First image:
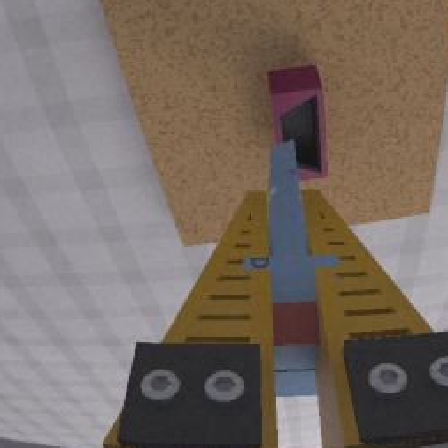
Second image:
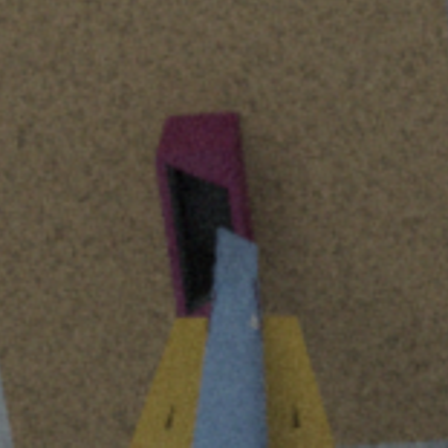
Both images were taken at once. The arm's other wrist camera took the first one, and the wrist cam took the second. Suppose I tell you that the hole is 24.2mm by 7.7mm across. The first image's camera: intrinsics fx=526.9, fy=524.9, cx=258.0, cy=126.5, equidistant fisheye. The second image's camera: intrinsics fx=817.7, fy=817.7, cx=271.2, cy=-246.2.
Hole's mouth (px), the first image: (301, 139)
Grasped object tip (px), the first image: (281, 169)
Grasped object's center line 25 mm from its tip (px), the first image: (286, 252)
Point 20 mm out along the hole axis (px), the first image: (311, 196)
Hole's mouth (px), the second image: (205, 238)
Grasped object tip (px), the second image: (238, 286)
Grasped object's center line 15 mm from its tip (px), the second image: (235, 380)
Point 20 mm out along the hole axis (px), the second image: (188, 347)
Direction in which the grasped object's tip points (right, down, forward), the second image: [-0.01, -0.16, 0.99]
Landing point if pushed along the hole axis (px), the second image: (243, 236)
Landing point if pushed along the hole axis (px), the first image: (277, 142)
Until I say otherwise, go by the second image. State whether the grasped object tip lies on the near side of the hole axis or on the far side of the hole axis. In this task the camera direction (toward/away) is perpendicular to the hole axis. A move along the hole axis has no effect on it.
Near side
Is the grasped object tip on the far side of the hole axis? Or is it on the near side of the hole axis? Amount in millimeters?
Near side, 1.4 mm
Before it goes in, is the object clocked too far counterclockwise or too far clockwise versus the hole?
clockwise
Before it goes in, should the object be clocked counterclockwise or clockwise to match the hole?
counterclockwise
